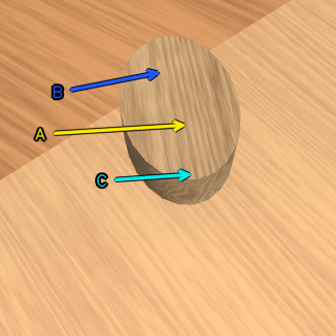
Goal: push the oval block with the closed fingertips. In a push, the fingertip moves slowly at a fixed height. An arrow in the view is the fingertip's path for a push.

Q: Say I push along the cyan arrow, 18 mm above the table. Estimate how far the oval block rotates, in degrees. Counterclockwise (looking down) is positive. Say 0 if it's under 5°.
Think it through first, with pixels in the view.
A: The push goes from (116, 179) to (188, 174).
In the view, it goes mostly right.
The center of mass is at (178, 116).
The push's line passes below the center of mass.
Pushing right, below the center of mass, turns it counterclockwise.
Answer: 21
